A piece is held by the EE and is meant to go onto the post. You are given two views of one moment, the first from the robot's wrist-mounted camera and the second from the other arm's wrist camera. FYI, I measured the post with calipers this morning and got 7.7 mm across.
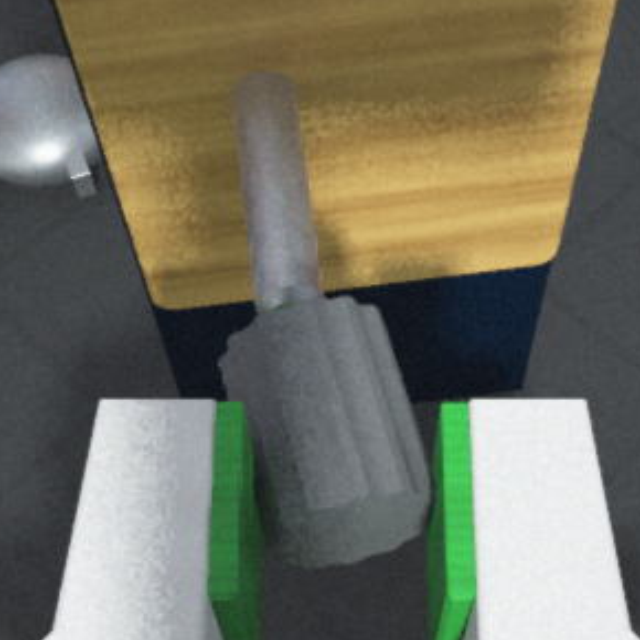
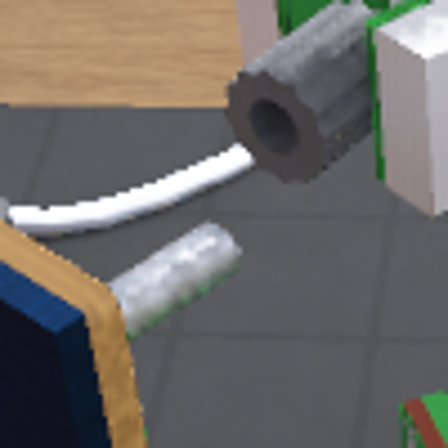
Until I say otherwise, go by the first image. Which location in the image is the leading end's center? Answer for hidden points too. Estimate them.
(302, 345)
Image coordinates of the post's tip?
(291, 314)
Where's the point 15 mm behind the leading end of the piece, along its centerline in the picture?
(342, 482)
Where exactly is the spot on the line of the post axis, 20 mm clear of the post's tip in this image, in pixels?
(313, 480)
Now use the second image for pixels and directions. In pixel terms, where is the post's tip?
(226, 244)
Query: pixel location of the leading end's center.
(274, 127)
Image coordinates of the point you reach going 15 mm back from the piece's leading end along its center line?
(343, 73)
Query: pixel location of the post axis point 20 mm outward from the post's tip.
(334, 175)
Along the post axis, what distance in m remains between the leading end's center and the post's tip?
0.0108 m
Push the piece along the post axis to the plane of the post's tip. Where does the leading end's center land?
(212, 165)
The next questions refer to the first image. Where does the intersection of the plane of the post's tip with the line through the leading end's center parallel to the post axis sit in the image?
(290, 251)
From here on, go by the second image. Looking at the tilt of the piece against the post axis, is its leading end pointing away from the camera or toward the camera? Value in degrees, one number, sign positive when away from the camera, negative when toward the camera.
-6
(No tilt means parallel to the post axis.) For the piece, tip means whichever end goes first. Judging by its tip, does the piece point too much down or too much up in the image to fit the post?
down
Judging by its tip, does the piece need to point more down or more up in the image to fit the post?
up
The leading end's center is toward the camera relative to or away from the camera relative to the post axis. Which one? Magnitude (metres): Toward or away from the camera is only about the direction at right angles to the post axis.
0.0076 m toward
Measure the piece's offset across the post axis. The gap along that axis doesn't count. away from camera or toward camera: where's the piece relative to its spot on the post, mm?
toward camera, 7.6 mm
